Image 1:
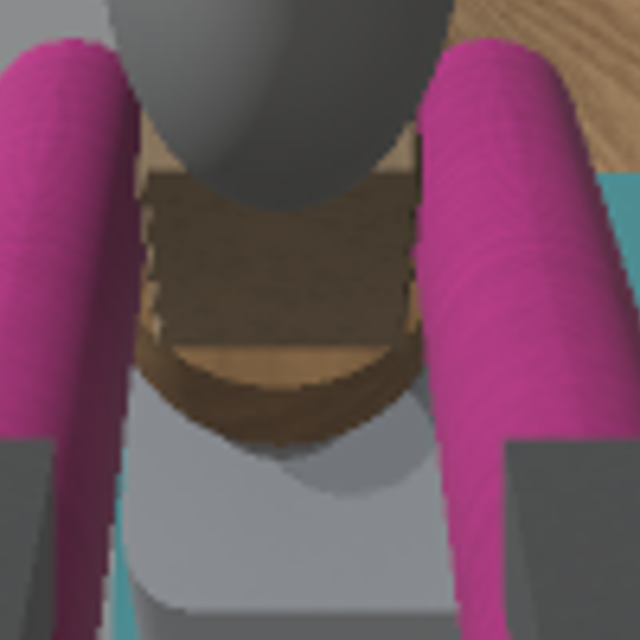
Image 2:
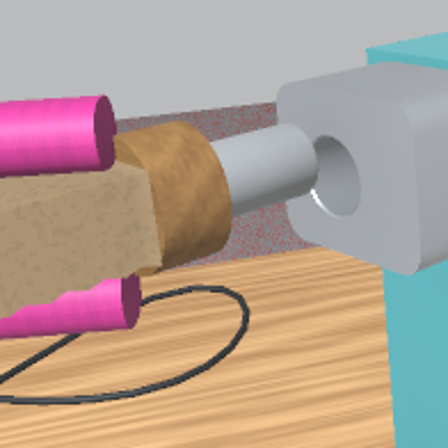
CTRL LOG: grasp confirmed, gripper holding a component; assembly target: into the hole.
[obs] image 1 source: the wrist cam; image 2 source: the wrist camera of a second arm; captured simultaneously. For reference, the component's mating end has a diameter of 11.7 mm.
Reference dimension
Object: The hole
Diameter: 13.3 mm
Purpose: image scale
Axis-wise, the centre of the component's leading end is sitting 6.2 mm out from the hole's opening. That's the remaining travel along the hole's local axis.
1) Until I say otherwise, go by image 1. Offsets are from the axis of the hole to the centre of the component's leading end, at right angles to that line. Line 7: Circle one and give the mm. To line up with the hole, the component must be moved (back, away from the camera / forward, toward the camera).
Back, away from the camera, 1.0 mm
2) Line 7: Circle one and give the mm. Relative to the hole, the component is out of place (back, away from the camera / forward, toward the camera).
Forward, toward the camera, 1.0 mm
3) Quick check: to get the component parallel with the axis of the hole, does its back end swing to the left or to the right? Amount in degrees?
0°
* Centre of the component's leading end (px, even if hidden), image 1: (280, 363)
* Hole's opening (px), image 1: (350, 380)
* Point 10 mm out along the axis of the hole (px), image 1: (353, 329)
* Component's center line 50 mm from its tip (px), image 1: (280, 41)
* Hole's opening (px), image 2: (332, 177)
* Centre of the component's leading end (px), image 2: (296, 158)
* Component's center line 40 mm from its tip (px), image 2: (50, 228)
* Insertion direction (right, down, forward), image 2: [0.69, -0.26, 0.68]
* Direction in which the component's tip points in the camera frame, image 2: [0.69, -0.26, 0.68]
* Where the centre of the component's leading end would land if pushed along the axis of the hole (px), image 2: (326, 149)
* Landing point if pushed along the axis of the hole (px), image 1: (280, 393)
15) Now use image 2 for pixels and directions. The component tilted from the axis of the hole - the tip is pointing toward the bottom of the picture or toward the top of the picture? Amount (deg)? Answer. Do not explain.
0°
